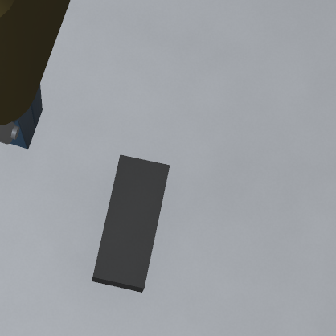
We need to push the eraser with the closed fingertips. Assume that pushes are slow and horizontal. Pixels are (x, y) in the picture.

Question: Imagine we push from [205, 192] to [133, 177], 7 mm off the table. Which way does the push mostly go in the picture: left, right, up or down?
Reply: left

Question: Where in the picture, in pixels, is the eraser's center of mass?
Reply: [131, 223]

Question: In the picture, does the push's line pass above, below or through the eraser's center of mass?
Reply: Above it

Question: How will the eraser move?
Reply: It slides, and turns counterclockwise by about 35° (seen from above).
